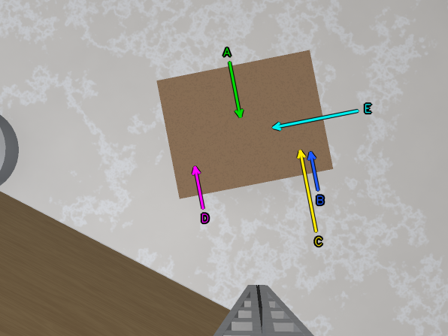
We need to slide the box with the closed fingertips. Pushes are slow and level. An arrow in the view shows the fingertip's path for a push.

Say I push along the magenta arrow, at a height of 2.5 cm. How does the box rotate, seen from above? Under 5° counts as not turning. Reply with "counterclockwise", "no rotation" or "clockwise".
clockwise
